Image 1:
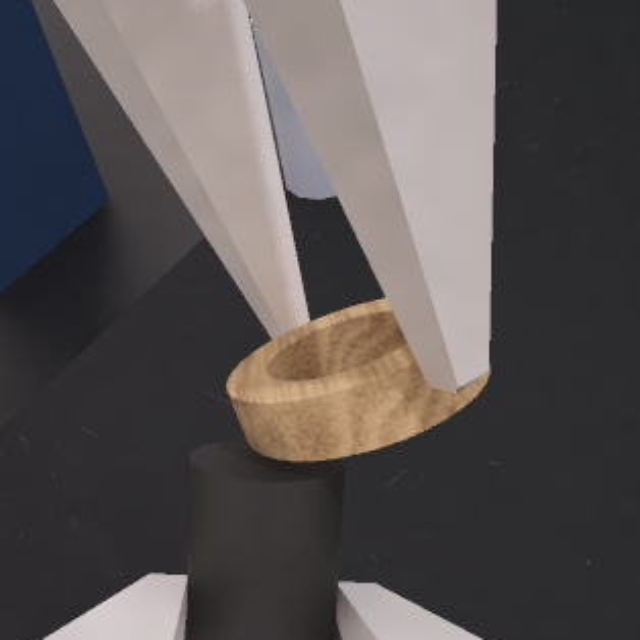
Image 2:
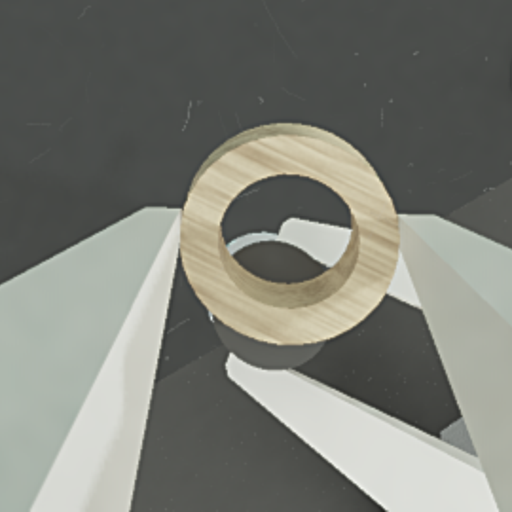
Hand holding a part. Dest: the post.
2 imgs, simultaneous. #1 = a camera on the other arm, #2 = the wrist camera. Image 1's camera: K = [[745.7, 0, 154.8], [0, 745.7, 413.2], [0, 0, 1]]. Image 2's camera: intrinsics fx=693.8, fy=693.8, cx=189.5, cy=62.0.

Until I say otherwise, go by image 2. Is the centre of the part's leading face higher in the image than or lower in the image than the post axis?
Higher

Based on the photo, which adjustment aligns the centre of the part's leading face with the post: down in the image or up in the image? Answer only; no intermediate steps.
Down

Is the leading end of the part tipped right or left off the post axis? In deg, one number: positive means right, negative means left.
2

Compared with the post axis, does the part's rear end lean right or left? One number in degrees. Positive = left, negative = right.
2

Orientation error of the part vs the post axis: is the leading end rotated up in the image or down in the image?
Up

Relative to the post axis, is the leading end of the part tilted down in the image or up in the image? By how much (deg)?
Up, 24°
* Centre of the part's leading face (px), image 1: (361, 399)
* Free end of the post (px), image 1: (266, 458)
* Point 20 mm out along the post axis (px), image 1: (270, 336)
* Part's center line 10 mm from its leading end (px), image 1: (343, 344)
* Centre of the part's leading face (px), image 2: (285, 222)
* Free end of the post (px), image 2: (272, 303)
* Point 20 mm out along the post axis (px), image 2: (277, 311)
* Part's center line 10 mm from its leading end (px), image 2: (288, 242)
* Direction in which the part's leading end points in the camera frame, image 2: [0.09, -0.14, 0.99]
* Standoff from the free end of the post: 9.4 mm
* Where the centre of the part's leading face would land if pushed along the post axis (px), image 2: (282, 224)
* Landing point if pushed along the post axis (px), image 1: (358, 454)
